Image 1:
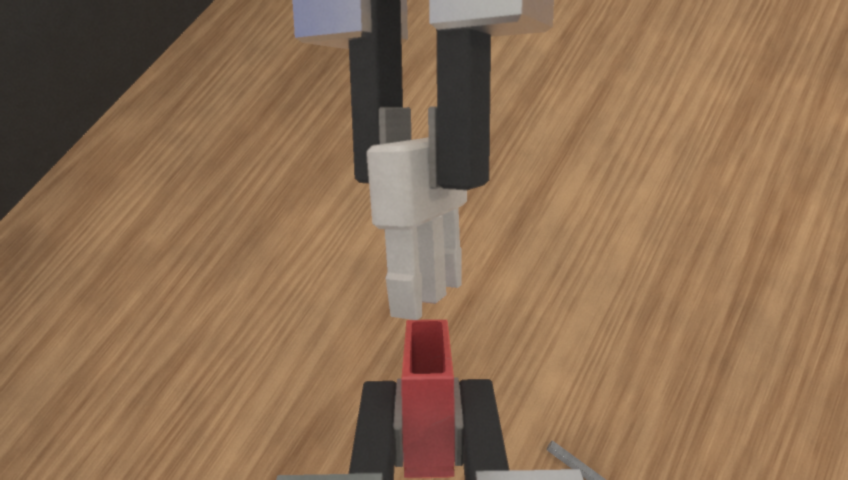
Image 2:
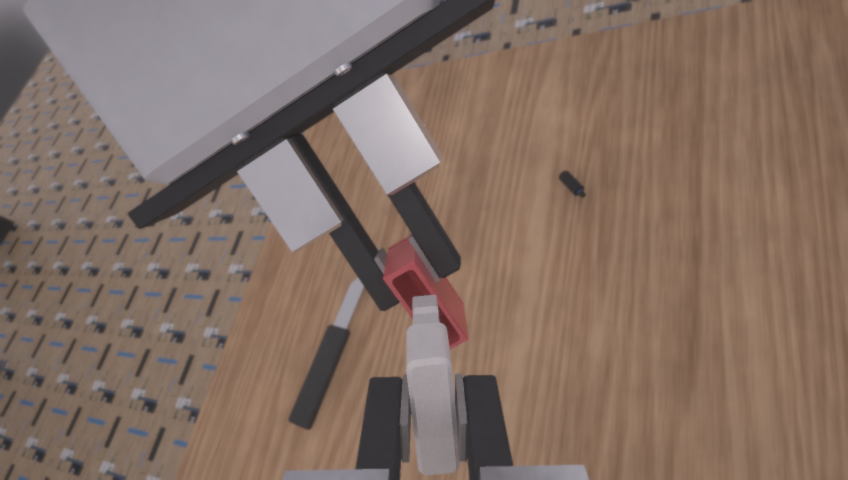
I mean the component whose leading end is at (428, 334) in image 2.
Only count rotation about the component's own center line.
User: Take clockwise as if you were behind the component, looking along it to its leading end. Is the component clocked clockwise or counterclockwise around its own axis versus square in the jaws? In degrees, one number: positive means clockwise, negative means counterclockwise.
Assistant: -4
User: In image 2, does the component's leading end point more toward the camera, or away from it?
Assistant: Away
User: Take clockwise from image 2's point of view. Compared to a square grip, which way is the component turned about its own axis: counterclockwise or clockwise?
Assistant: Counterclockwise
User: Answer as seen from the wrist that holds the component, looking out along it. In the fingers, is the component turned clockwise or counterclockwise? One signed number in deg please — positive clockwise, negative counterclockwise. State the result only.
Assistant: -4
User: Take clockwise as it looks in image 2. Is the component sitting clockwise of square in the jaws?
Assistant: No
